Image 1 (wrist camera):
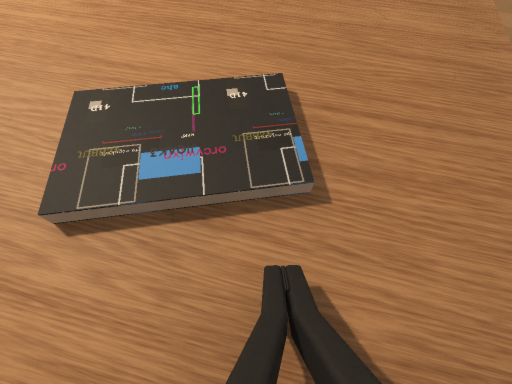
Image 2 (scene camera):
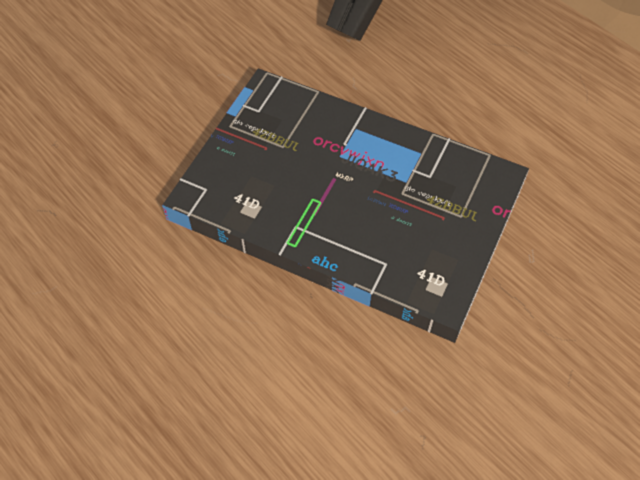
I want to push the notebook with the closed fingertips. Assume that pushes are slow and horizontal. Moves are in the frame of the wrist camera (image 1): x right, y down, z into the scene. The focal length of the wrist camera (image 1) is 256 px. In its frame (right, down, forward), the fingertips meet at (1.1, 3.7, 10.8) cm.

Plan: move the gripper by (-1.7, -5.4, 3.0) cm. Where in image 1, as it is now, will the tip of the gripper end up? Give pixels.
(245, 159)

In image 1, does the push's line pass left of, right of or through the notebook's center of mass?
Right of it

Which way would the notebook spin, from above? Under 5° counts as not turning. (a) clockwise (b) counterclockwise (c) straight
b

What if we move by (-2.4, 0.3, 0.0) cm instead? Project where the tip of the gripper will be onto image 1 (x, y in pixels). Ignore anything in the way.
(226, 285)

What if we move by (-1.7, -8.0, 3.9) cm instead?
(246, 117)
